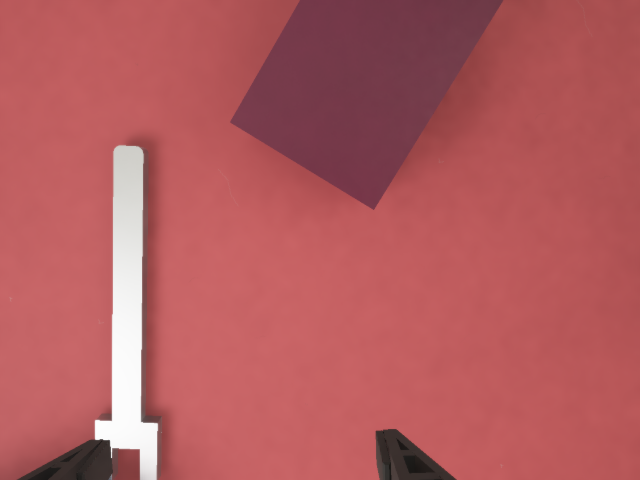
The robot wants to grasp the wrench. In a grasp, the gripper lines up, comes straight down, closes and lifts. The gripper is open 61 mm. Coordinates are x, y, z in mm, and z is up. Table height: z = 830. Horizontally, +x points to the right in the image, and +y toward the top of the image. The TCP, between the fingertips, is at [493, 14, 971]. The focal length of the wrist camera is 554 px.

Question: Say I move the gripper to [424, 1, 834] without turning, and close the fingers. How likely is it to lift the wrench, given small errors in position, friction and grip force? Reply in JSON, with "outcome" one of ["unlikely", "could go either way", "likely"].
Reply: {"outcome": "likely"}

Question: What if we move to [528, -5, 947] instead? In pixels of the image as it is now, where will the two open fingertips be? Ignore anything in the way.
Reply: [272, 477] and [492, 469]
